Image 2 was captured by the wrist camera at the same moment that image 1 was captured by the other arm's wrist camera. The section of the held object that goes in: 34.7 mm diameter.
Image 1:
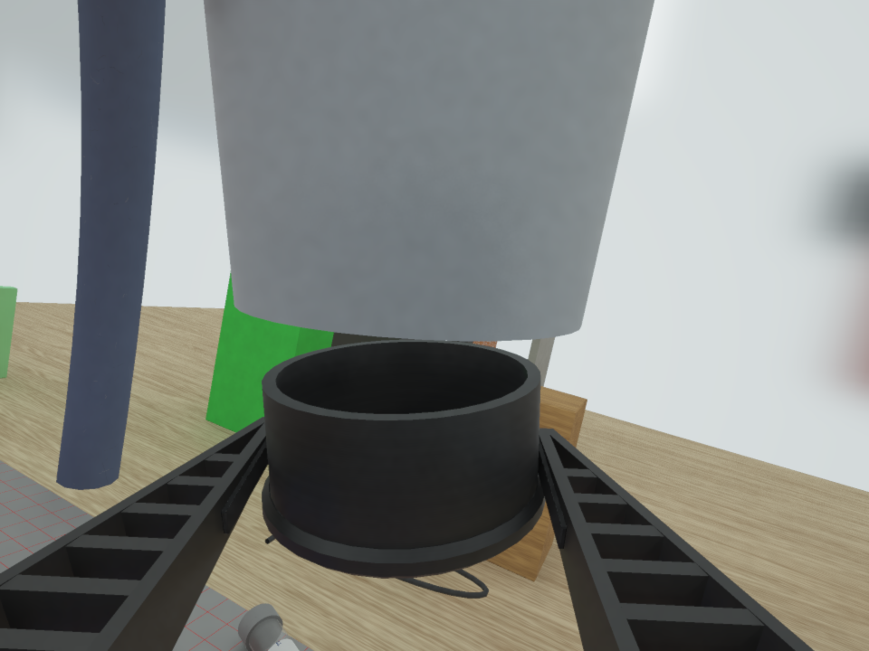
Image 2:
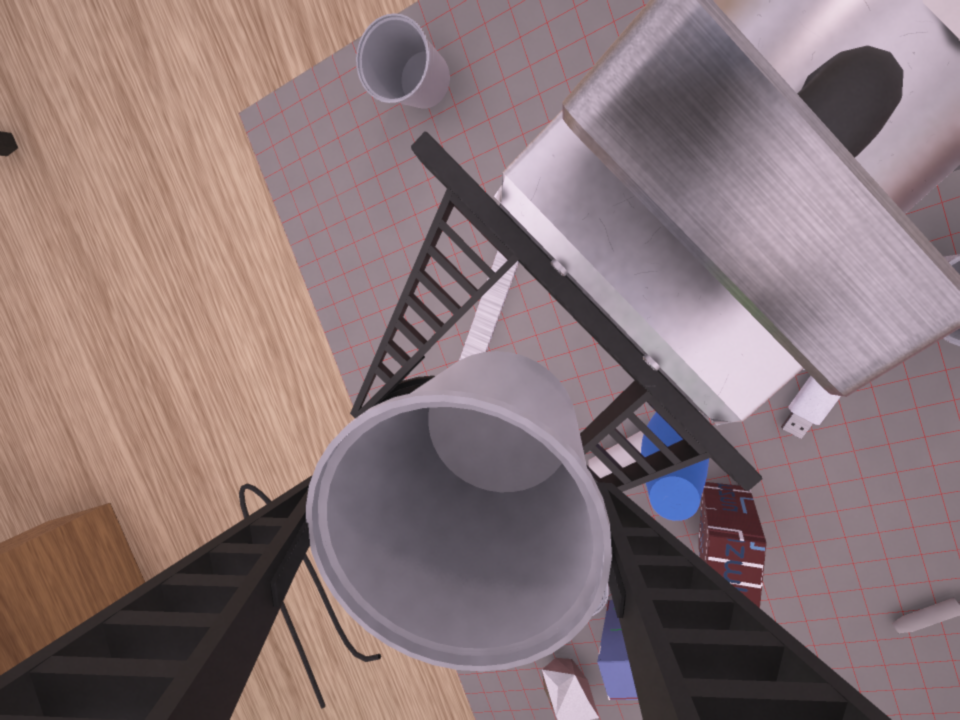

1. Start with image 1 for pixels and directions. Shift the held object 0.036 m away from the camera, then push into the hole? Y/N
No. Swing the held object's rear end 5 degrees left, pivoting on its leading end. Then make that move, and push it straight in.
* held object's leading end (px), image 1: (411, 308)
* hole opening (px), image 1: (403, 369)
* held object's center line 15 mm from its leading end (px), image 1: (420, 160)
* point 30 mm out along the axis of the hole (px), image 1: (399, 200)
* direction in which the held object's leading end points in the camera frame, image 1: [-0.07, 0.99, 0.16]
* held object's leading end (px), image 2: (499, 425)
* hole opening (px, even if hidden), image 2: (422, 492)
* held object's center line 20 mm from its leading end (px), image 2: (482, 464)
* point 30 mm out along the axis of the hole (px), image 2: (395, 562)
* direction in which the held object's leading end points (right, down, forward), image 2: [0.19, -0.27, 0.94]
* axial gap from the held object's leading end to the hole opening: 0.017 m
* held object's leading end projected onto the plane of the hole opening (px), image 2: (504, 397)
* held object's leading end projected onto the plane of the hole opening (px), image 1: (414, 459)
